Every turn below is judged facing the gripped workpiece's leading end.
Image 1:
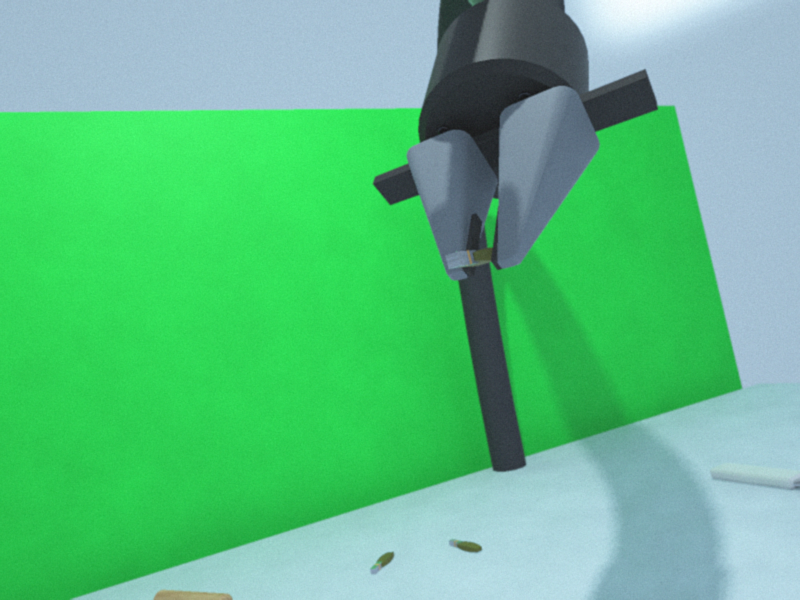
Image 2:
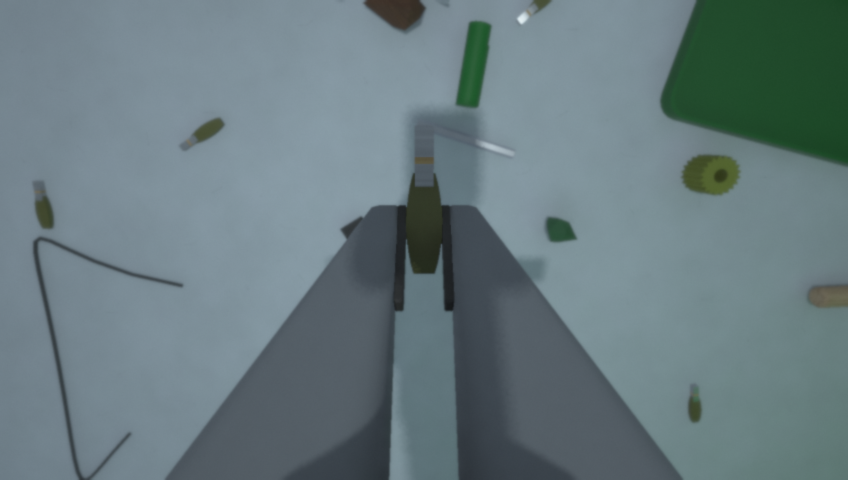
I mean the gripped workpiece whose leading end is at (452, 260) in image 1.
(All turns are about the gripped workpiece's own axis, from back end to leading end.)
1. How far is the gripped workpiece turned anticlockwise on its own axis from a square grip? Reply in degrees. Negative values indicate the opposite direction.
1
